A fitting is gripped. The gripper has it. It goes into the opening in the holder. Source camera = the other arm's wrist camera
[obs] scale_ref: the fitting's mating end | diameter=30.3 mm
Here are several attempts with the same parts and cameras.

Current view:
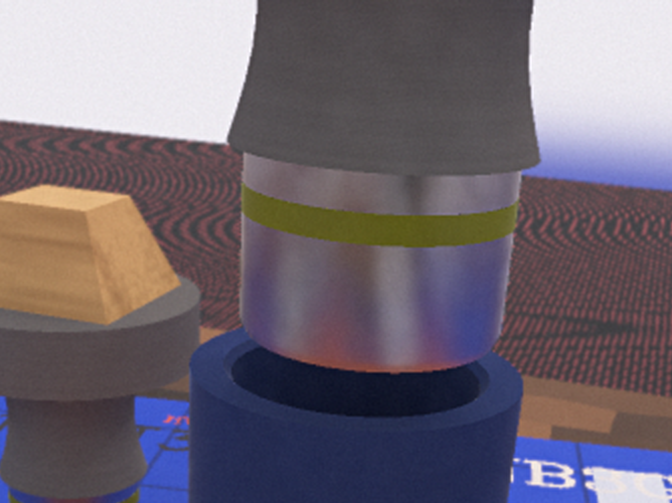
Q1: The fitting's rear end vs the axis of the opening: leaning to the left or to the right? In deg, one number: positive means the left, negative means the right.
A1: 0
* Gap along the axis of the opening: 7.0 mm

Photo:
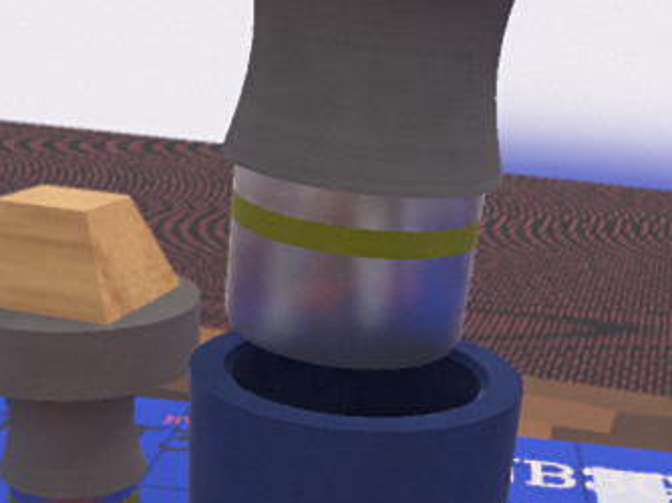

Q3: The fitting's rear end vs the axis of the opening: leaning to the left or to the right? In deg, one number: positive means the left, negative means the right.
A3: -3
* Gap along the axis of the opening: 3.3 mm

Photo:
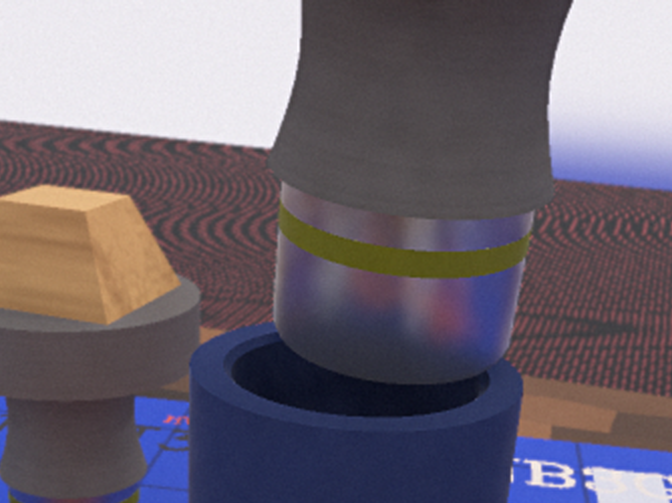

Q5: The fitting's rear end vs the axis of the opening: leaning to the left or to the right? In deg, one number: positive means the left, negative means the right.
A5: -2
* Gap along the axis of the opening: 3.0 mm

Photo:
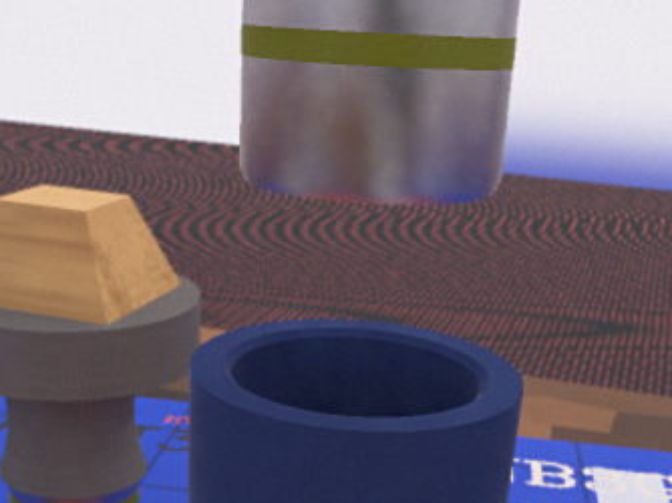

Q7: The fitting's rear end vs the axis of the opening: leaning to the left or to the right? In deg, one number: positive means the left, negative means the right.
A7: 1
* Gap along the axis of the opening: 22.4 mm

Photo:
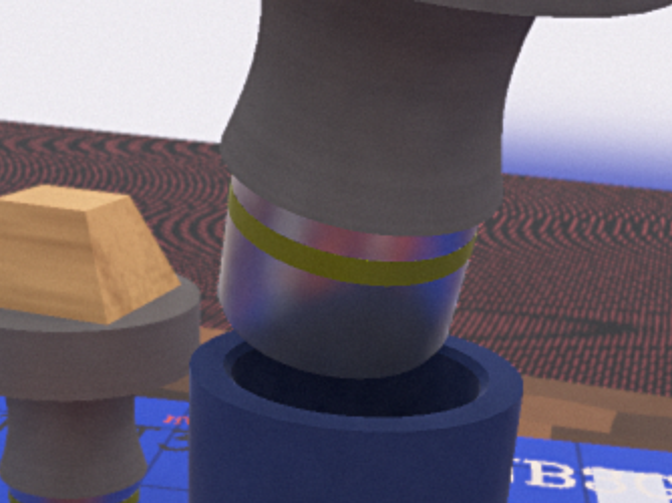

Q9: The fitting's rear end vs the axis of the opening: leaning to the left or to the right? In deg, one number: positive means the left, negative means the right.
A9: -7
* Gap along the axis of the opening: 4.2 mm

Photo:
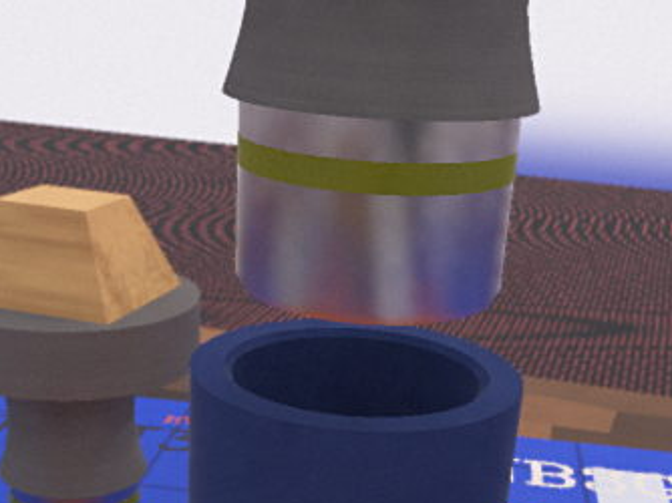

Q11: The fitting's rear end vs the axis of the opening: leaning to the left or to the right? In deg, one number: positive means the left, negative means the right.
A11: 0
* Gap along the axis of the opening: 12.0 mm

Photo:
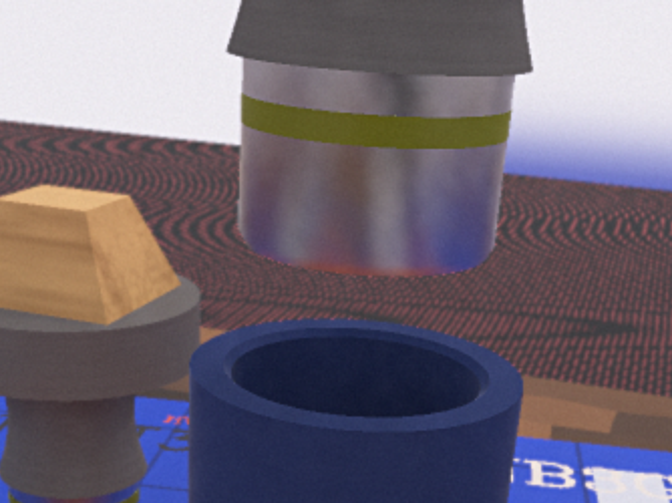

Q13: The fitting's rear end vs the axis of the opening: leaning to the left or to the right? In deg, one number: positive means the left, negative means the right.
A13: 0
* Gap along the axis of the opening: 15.4 mm

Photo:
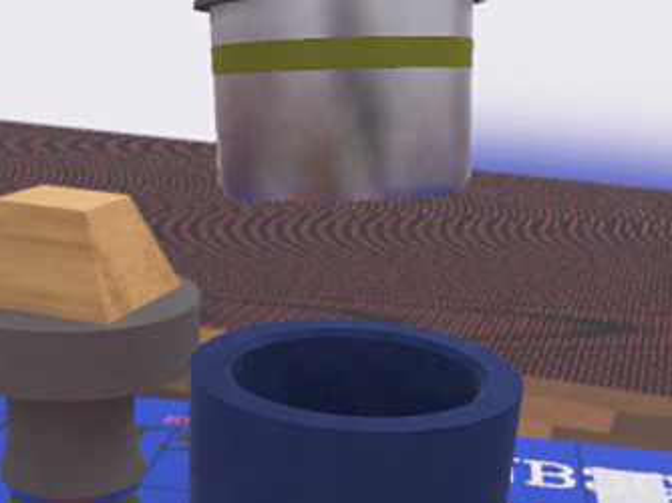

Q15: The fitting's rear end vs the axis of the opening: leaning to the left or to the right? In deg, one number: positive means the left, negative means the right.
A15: 5
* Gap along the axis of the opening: 20.6 mm
